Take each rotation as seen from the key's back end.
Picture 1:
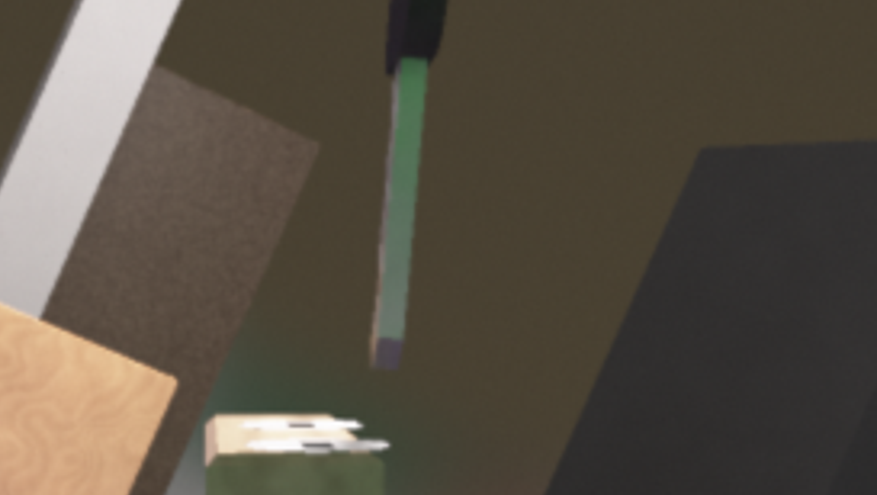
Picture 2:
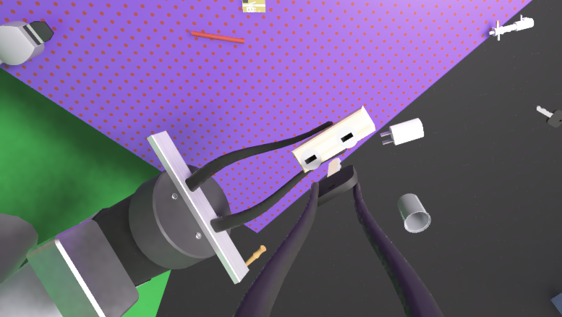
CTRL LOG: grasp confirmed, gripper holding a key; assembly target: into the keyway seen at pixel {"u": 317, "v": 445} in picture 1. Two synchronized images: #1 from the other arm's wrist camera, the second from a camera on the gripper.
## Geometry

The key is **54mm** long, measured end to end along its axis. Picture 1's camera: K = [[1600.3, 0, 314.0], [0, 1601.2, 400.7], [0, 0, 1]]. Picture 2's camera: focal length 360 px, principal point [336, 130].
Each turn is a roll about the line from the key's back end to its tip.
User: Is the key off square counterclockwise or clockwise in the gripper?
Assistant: Counterclockwise

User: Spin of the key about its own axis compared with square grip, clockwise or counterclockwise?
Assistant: Counterclockwise
